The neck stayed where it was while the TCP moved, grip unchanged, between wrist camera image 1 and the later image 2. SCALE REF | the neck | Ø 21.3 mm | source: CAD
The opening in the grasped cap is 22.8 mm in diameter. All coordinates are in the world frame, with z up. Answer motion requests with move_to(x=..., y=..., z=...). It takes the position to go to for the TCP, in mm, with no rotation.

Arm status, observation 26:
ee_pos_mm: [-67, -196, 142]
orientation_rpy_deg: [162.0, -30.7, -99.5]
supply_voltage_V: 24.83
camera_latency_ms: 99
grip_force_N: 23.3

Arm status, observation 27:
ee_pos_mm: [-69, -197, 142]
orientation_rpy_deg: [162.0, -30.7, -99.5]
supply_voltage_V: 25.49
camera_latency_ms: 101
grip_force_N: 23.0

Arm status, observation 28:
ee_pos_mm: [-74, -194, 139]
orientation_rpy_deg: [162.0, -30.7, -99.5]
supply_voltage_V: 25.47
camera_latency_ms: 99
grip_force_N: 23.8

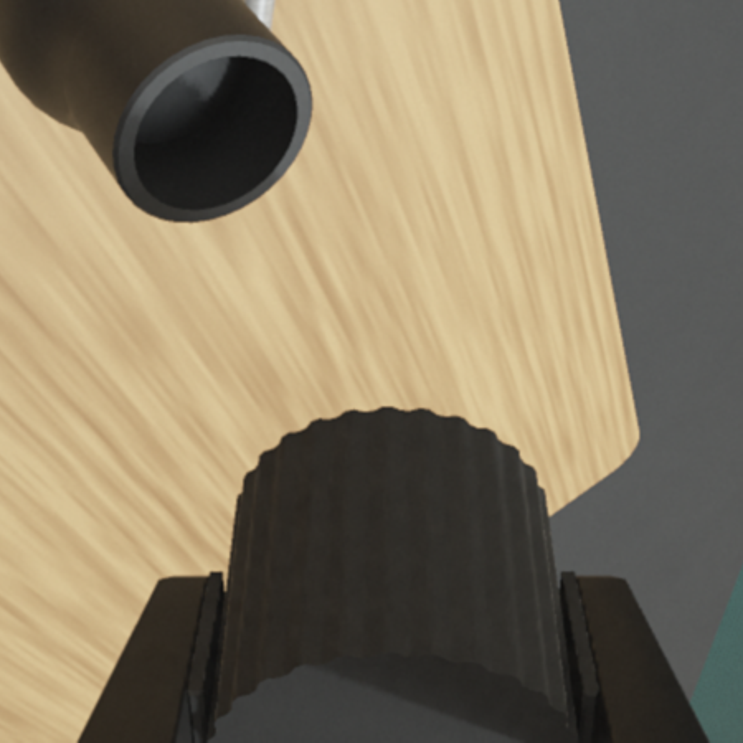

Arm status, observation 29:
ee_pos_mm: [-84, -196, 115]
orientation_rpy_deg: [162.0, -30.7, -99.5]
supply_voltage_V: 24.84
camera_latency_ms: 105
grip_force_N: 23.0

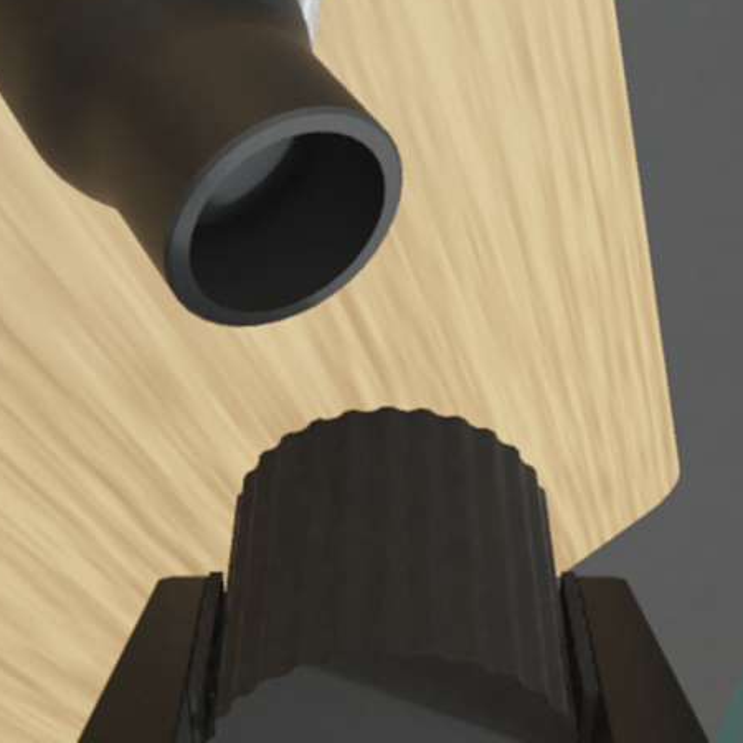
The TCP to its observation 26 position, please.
move_to(x=-67, y=-196, z=142)
